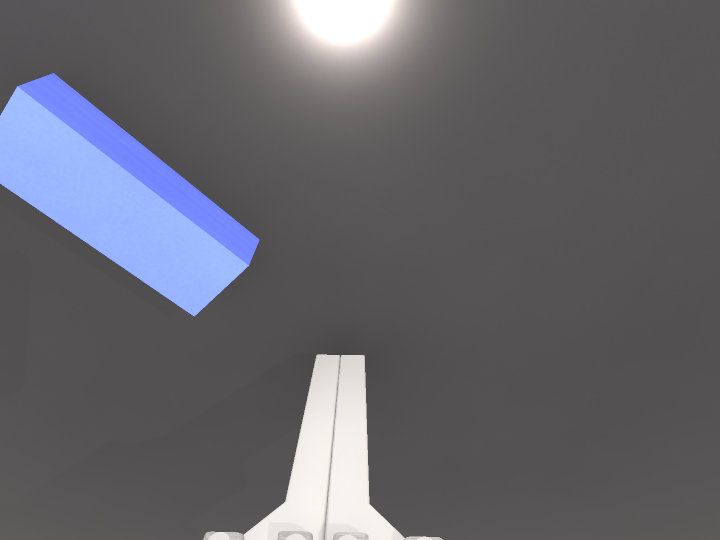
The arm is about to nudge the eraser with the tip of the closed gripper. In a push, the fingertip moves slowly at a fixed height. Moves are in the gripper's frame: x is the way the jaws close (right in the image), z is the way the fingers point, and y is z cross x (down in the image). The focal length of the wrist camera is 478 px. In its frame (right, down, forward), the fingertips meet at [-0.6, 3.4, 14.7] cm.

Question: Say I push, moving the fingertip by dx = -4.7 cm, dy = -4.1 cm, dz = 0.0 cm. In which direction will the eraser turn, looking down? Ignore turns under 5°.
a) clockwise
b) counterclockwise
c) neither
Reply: a

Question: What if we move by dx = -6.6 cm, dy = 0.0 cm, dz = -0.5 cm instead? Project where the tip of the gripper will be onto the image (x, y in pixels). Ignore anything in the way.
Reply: [121, 389]

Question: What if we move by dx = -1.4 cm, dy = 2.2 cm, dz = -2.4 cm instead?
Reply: [290, 494]

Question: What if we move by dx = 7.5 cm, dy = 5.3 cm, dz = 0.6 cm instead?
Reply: [547, 471]
